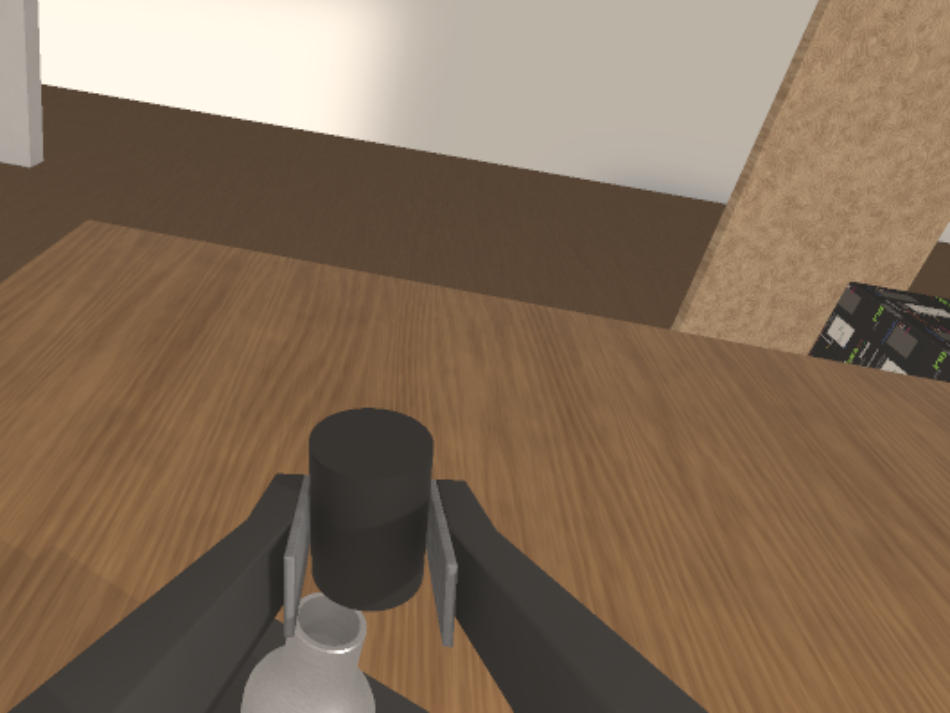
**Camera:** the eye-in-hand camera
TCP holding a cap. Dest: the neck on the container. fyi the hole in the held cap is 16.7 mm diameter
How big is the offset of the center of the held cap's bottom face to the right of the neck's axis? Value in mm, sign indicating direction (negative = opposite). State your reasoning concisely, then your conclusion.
Lower end at [366, 570], neck at [329, 620]
Gap along the axis ≈ 13.6 mm
Pushed straight on, it lands at [353, 620]
Its miss has a component of 23.8 px to the right
Scale that way ≈ 5.24 px/mm
Offset = 23.8 / 5.24 = 4.5 mm
So: +4.5
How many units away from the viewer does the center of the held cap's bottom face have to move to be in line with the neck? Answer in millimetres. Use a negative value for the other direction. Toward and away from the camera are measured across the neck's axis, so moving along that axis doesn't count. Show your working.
Lower end at [366, 570], neck at [329, 620]
Gap along the axis ≈ 13.6 mm
Pushed straight on, it lands at [353, 620]
Its miss has a component of 6.3 px away from the viewer
Scale that way ≈ 3.94 px/mm
Offset = 6.3 / 3.94 = 1.6 mm
So: -1.6
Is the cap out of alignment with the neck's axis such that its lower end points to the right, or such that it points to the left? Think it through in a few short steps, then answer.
Lower end at [366, 570]
20 mm back along its center line: [369, 483]
If it were straight, that would be at [389, 485]
The difference has a component of 19.4 px to the left
At about 5.94 px/mm, that's 19.4 / 5.94 = 3.3 mm
Its top leans asin(3.3 / 20) = 9° that way, so its lower end points to the right
So: right
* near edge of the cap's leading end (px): [357, 611]
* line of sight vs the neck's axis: 43 degrees
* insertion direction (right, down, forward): [-0.13, 0.85, 0.51]
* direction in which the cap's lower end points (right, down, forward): [0.03, 0.86, 0.50]
